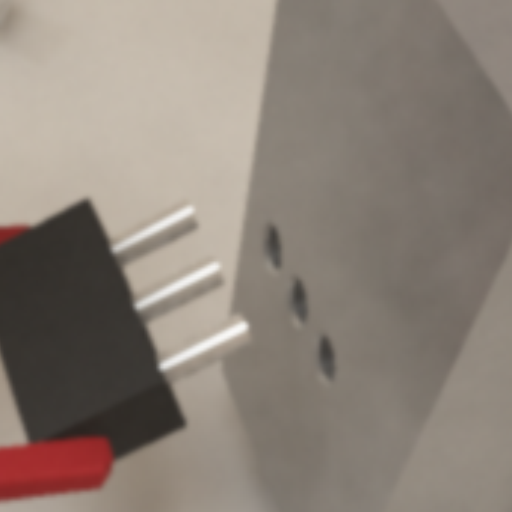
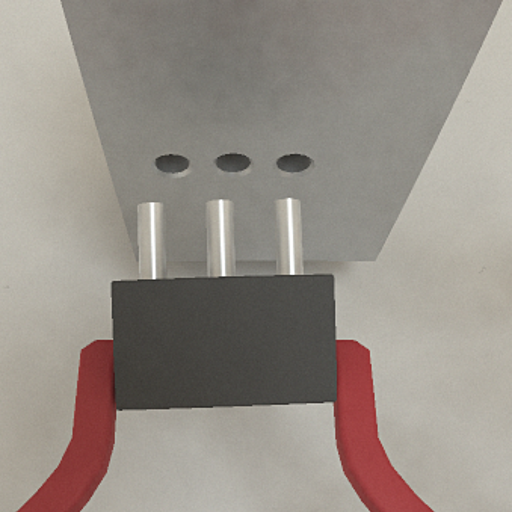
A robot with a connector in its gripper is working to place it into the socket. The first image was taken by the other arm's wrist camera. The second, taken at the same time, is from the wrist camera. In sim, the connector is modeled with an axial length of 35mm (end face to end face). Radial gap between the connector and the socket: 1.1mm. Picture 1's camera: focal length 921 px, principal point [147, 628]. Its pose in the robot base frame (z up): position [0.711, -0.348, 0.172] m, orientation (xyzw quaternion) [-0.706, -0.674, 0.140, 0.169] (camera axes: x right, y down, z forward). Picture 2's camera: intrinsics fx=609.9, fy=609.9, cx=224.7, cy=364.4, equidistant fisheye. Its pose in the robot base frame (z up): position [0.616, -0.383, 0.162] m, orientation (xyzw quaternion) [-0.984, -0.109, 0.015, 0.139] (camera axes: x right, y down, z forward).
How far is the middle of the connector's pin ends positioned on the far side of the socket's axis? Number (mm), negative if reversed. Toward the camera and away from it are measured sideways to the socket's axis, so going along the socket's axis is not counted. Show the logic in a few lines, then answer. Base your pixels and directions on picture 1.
Picture 1: leading end at [218, 269], socket at [297, 302]
Picture 2: leading end at [219, 202], socket at [233, 165]
Let g be the gap along the axis, d the offset away from picture 1's camera, and s the offset downward in picture 1
s ≈ -7.0 mm
In picture 1 it looks 10.9 mm out along the axis: 0.93 g + 0.36 d + 0.01 s = 10.9
In picture 2 it looks -2.5 mm across the axis (right is positive): -0.7 d + 0.72 s = -2.5
Solving: g = 13.2 mm, d = -3.6 mm
Answer: -3.6
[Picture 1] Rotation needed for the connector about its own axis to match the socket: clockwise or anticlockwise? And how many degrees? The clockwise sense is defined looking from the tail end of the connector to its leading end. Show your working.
Across its leading end, its midline runs from [188, 203] to [251, 340]
Matched to the socket, that would run from [188, 205] to [251, 338]
So it's rolled about 2° clockwise
Answer: 2° anticlockwise
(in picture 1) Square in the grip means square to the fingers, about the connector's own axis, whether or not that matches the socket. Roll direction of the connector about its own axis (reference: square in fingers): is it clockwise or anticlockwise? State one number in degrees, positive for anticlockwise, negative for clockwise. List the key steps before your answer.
Across its leading end, its midline runs from [188, 203] to [251, 340]
Square in the fingers, that would run from [189, 206] to [251, 338]
So it's rolled about 2° clockwise
Answer: -2
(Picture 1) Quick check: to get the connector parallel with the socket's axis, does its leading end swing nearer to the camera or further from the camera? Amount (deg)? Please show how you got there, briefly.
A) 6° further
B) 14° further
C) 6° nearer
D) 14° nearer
If it were straight, the connector would be seen about 73° from end-on
It's seen about 87° from end-on
Its tail end leans 87 - 73 = 14° further from the camera, so its leading end points nearer to the camera
Answer: B
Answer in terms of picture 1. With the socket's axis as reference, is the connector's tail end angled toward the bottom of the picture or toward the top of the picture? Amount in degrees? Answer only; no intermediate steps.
15° down
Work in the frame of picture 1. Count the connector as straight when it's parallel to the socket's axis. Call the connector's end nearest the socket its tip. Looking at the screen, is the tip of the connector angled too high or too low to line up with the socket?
Too high
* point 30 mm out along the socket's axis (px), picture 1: [116, 339]
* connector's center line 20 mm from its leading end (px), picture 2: [223, 315]
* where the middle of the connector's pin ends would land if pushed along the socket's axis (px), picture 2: [218, 143]
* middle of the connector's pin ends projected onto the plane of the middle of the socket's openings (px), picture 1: [299, 253]
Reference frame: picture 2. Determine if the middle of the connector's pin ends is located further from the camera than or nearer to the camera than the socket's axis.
nearer
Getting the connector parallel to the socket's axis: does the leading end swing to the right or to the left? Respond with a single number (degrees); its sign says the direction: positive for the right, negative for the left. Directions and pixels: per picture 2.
1
